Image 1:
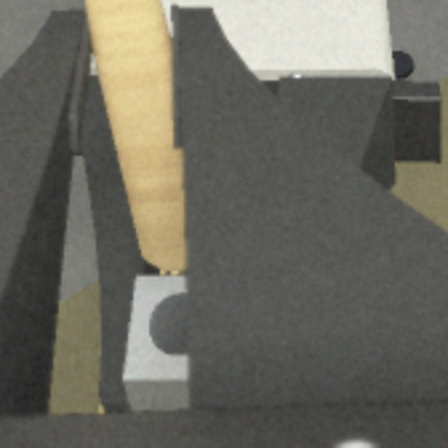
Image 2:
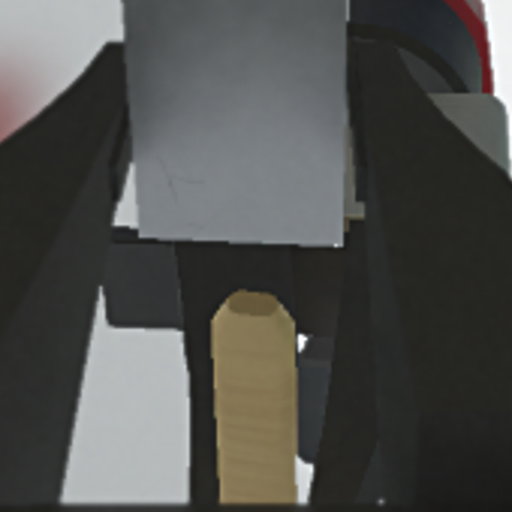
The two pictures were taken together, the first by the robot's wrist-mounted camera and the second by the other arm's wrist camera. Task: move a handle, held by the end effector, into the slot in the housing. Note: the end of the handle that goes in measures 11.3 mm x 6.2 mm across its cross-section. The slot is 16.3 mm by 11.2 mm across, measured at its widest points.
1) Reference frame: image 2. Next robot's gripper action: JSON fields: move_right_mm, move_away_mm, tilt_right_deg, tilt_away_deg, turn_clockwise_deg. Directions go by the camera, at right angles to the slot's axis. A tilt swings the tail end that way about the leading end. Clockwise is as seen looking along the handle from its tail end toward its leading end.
{"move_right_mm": -0.1, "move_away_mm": -1.0, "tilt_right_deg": 0, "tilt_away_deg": 0, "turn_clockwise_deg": 5}
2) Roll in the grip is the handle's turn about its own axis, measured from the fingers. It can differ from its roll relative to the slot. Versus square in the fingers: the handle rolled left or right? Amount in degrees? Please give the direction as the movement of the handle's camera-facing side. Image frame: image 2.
0°
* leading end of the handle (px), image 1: [177, 259]
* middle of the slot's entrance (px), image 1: [193, 323]
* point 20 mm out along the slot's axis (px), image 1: [178, 254]
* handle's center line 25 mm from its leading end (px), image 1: [156, 159]
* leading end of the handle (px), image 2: [252, 303]
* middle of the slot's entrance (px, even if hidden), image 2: [249, 187]
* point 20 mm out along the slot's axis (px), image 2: [252, 309]
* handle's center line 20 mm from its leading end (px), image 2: [256, 413]
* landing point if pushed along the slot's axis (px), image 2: [249, 181]
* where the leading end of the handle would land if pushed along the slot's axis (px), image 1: [192, 329]
